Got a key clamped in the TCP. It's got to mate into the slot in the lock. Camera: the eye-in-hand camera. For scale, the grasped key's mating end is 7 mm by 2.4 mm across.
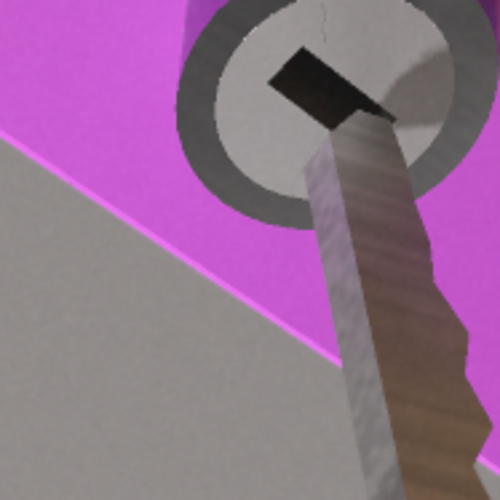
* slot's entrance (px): x=332, y=100
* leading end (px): x=360, y=132
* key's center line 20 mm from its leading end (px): x=421, y=401
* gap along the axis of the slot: 1.9 mm
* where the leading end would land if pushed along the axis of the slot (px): x=361, y=111
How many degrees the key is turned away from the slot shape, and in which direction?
11° counterclockwise
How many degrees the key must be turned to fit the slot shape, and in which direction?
11° clockwise
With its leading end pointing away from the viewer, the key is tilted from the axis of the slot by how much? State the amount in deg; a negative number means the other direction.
-5
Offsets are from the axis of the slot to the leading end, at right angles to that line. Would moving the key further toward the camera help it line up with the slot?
Yes
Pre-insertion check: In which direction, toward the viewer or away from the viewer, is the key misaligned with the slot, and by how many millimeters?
Away from the viewer, 0.9 mm
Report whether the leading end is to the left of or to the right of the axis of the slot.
right
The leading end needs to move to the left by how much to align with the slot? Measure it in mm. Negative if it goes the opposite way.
1.6
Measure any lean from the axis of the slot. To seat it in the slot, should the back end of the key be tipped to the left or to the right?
left
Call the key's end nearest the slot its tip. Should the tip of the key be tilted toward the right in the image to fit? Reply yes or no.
yes
